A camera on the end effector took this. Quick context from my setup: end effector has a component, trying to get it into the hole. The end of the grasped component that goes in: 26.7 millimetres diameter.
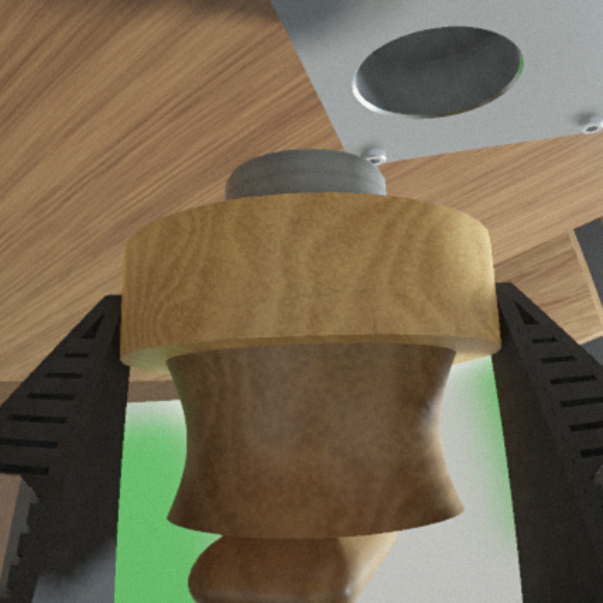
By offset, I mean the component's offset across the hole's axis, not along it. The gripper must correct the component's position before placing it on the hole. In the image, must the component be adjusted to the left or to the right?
To the right
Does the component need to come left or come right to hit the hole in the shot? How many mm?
Right, 25.4 mm
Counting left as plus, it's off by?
25.4 mm
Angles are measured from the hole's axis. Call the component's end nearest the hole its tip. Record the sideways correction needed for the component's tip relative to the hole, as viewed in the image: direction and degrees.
Left, 2°
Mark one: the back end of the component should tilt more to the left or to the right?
right
